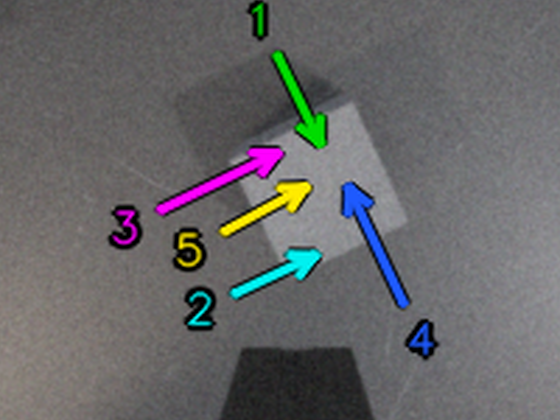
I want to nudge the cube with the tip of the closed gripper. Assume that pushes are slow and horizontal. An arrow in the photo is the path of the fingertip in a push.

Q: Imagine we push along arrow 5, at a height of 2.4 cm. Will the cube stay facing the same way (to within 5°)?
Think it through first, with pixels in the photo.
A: The push goes from (224, 231) to (305, 187).
In the photo, it goes mostly right.
The center of mass is at (318, 179).
The push's line passes through the center of mass.
Pushing right, through the center of mass, slides it with almost no turn.
Answer: Yes
